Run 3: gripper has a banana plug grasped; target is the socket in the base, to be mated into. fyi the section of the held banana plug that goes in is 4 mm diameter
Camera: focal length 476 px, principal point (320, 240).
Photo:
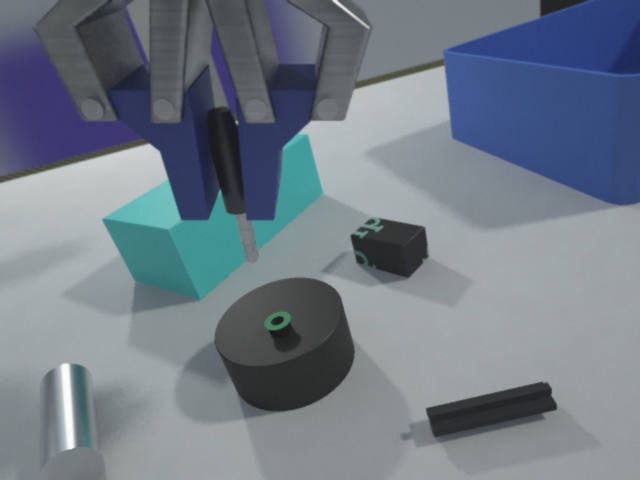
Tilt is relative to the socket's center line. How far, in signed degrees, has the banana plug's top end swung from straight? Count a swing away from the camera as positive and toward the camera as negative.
-5°
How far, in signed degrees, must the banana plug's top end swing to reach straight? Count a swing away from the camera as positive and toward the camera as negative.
+5°
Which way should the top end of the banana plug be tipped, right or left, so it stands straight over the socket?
It should be tipped left.
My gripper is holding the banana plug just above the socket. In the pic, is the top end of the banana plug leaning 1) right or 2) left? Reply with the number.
1
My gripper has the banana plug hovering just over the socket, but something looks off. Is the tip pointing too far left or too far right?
Too far left.
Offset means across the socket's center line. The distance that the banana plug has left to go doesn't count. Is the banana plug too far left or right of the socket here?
left
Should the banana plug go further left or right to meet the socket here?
right
